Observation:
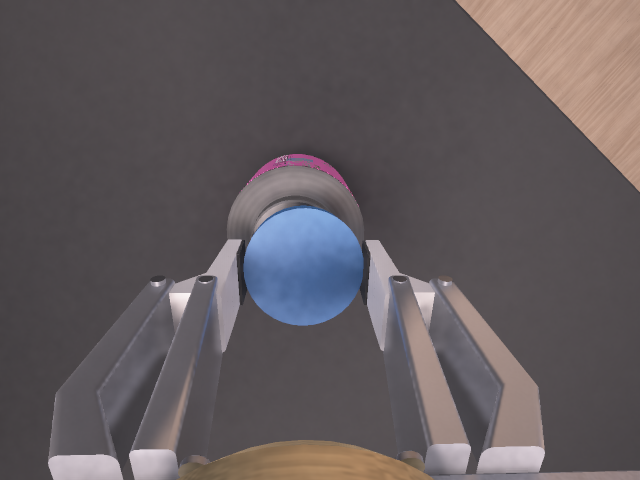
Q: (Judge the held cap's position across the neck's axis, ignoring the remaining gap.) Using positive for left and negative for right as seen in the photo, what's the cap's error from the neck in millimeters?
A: -3.9 mm
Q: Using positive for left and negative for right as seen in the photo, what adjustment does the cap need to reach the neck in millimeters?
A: +3.9 mm
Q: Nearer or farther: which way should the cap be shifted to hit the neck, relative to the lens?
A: Nearer
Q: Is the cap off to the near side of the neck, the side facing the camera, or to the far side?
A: far
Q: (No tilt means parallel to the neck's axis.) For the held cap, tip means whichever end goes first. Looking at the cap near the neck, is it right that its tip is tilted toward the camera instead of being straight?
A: No
